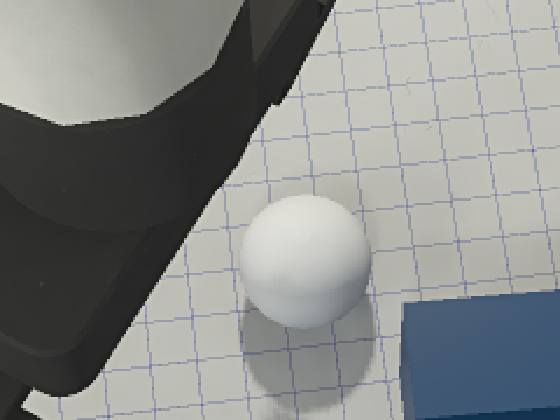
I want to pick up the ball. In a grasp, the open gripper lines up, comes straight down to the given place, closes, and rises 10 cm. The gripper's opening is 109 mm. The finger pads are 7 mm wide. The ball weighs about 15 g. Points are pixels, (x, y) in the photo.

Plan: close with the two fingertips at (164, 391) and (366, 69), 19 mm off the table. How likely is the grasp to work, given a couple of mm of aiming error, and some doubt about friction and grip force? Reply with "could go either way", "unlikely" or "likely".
could go either way
